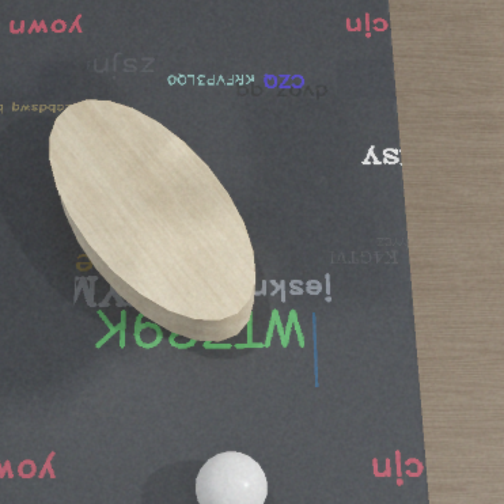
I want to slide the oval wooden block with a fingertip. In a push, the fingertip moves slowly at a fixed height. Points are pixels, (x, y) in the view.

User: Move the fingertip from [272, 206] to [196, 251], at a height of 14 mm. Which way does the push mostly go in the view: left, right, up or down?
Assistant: left

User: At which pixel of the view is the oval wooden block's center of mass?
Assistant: [151, 218]

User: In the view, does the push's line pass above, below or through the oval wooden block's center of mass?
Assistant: Below it

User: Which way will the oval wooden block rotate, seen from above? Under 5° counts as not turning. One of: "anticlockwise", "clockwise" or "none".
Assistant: clockwise
